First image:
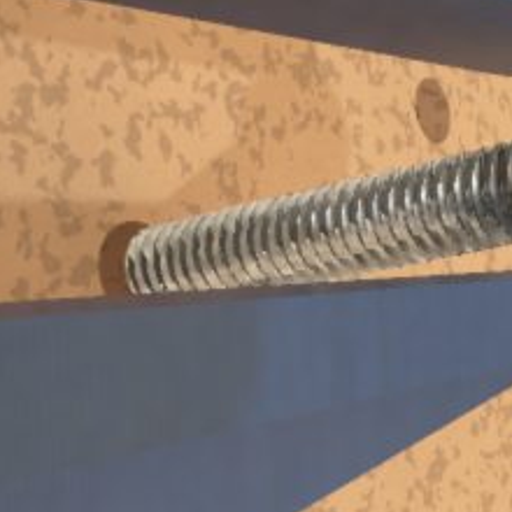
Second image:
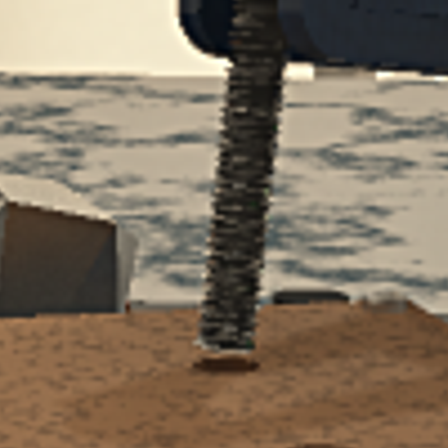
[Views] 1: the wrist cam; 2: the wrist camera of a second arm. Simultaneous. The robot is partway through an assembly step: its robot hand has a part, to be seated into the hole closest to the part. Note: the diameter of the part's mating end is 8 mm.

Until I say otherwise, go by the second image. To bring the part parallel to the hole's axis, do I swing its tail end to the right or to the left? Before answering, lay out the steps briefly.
Tip at (224, 347)
30 mm back along its center line: (251, 116)
If it were straight, that would be at (229, 115)
The difference has a component of 21.4 px to the right
At about 8.05 px/mm, that's 21.4 / 8.05 = 2.7 mm
Its tail end leans asin(2.7 / 30) = 5° that way, so its tip points to the left
Answer: left
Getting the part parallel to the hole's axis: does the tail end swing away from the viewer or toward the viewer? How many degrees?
away, 1°
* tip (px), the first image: (157, 270)
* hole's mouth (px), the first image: (137, 269)
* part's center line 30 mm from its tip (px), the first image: (431, 210)
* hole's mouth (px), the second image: (225, 365)
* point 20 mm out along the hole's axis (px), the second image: (229, 213)
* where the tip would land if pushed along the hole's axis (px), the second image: (224, 365)
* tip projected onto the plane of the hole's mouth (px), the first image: (137, 273)
